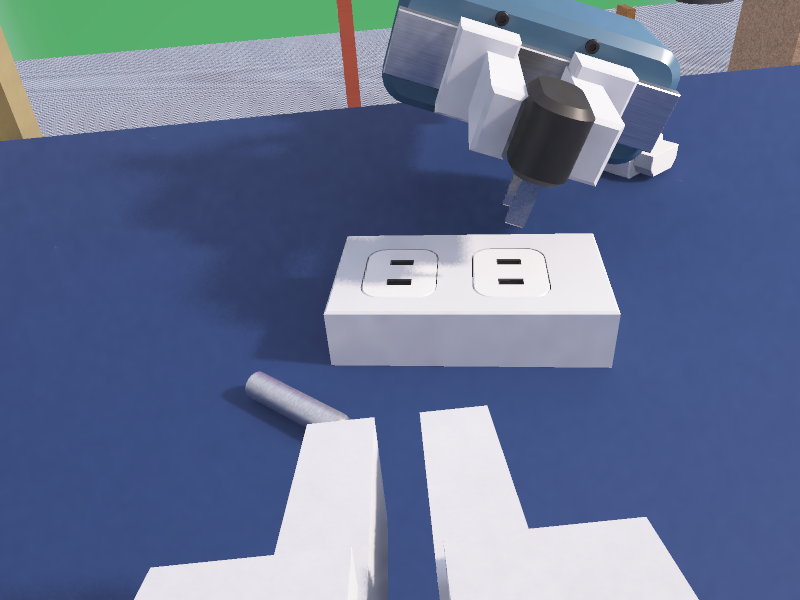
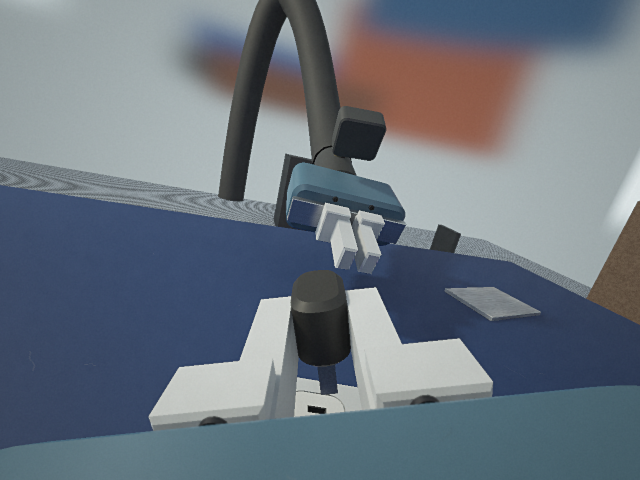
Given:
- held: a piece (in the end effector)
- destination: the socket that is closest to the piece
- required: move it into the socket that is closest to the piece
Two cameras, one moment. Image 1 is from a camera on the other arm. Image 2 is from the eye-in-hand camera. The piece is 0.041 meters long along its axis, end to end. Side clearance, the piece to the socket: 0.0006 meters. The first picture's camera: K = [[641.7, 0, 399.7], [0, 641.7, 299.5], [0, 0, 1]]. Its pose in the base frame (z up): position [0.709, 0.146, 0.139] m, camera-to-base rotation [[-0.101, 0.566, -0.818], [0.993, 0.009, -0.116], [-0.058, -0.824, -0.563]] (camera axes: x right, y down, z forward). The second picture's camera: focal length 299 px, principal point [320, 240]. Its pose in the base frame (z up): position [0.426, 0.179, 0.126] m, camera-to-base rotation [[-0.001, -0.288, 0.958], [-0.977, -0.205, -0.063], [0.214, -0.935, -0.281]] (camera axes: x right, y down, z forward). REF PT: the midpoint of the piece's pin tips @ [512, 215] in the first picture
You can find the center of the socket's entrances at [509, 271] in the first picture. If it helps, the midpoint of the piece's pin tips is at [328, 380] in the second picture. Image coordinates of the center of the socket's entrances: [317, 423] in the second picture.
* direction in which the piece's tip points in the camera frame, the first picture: [-0.26, 0.78, 0.57]
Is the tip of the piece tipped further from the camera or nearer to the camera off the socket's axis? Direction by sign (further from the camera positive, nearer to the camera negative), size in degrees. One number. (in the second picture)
+4
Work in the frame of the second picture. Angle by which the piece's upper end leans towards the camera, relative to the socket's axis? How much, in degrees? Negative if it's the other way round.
+4
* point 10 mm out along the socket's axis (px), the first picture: [511, 245]
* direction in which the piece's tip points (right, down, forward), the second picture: [0.10, 0.95, 0.29]
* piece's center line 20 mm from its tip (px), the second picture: [323, 336]
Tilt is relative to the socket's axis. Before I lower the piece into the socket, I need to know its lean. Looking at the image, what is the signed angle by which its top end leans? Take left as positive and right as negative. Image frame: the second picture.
18°
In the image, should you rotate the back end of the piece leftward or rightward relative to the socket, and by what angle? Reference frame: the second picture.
Rightward, 18°
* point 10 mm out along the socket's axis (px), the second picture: [322, 403]
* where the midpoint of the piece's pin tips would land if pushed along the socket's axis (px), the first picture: [509, 271]
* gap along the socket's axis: 21 mm
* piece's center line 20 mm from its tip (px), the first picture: [536, 159]
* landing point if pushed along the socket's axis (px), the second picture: [317, 422]
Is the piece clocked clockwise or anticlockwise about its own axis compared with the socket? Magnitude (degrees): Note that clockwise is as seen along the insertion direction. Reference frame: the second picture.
0 degrees
